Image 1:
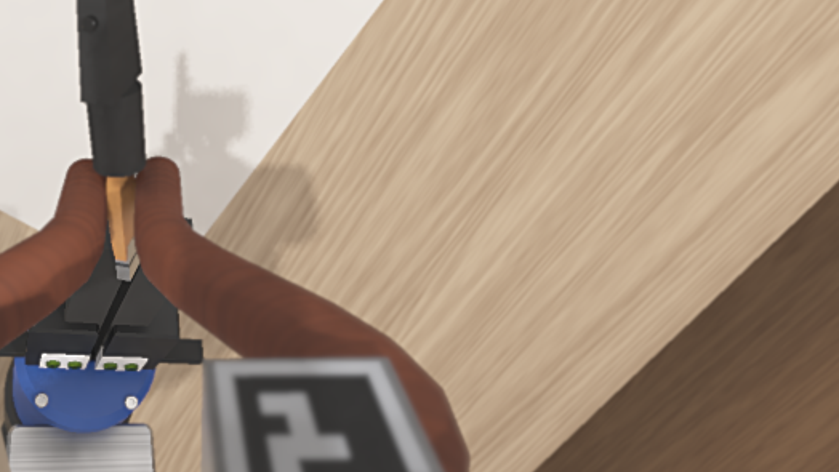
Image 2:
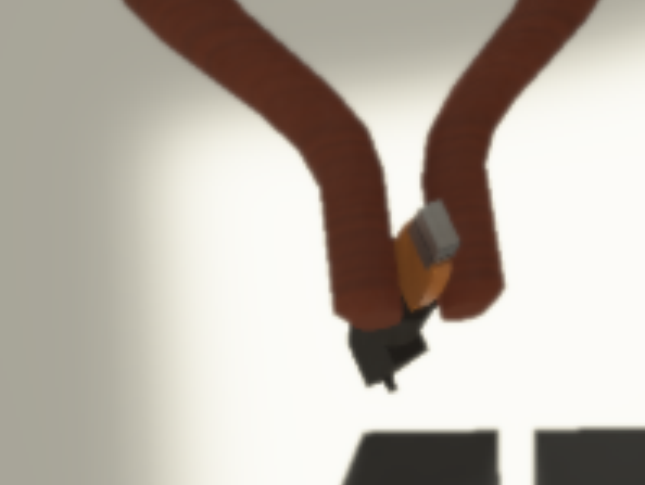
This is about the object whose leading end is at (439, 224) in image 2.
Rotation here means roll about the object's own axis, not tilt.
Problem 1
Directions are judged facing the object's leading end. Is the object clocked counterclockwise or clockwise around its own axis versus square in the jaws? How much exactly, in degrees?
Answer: counterclockwise, 18°
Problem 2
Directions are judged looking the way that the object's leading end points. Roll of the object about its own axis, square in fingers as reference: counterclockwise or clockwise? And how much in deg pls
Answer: clockwise, 18°
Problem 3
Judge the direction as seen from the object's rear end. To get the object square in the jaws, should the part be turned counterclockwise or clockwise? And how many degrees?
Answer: counterclockwise, 18°
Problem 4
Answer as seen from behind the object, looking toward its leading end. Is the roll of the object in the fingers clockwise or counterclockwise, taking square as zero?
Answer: clockwise
